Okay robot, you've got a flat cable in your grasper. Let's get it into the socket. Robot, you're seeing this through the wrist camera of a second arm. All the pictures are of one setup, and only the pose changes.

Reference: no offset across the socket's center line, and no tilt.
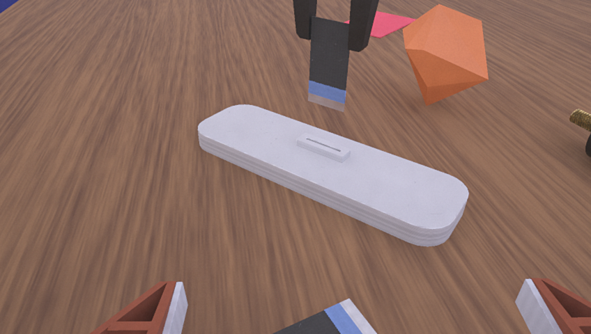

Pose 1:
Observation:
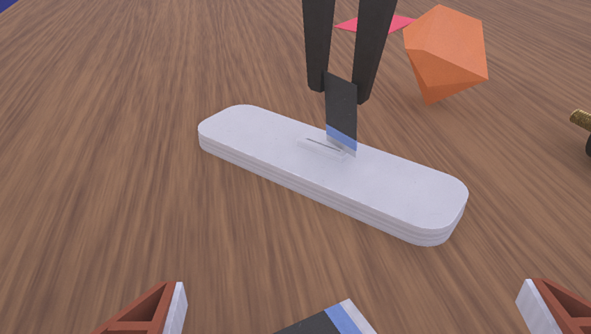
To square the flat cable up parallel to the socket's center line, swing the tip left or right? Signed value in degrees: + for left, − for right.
5
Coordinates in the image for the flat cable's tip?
[341, 148]
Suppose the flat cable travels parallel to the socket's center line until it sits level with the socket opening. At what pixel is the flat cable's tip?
[341, 149]
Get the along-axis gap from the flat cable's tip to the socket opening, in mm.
0.6

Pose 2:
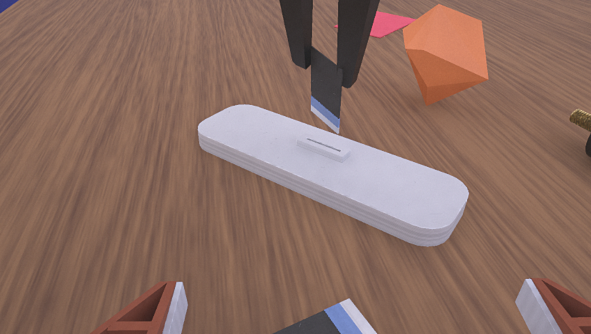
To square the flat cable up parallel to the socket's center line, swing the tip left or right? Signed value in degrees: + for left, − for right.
1
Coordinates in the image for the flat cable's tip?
[324, 121]
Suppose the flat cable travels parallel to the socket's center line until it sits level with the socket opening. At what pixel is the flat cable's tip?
[323, 144]
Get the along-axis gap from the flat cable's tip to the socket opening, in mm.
12.2

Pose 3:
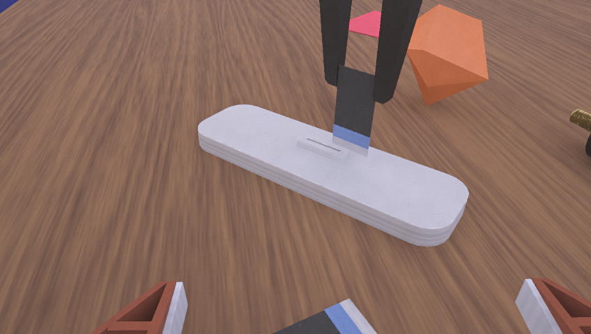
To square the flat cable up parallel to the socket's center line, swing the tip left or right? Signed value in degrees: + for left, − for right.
0
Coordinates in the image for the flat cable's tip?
[349, 149]
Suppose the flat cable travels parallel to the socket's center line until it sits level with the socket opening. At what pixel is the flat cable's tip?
[348, 154]
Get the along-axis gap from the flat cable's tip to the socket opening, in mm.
2.7
